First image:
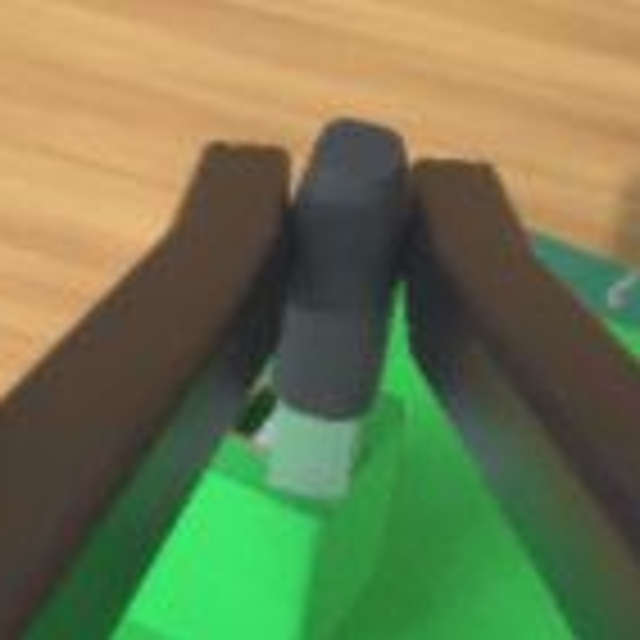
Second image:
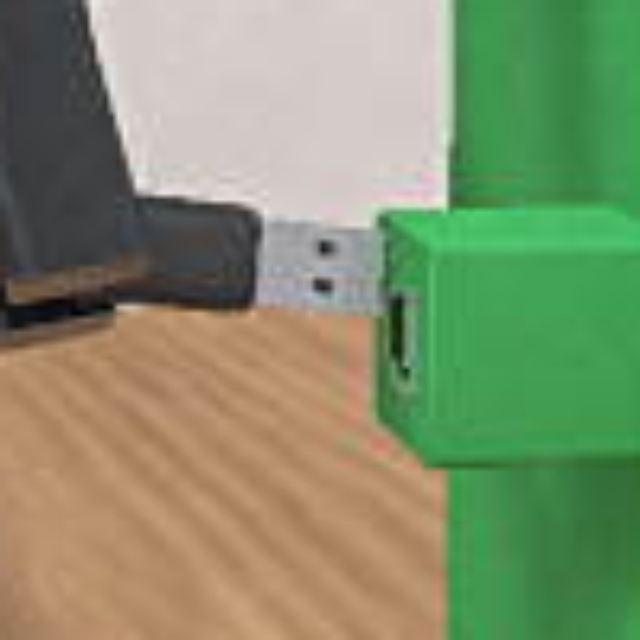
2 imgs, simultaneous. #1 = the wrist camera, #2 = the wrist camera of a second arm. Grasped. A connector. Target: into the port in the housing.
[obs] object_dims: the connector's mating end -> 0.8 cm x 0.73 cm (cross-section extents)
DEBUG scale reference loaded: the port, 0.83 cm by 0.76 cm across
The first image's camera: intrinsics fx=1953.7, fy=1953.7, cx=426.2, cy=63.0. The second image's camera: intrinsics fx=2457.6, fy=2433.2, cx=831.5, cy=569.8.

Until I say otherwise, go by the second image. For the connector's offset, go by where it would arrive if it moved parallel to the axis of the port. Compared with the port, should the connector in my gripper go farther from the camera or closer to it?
It should go closer to the camera.

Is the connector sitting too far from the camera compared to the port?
Yes

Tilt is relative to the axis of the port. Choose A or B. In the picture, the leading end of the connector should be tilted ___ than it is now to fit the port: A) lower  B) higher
B

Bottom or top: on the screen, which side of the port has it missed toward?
top

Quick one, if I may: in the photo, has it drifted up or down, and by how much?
Up, 6.0 mm
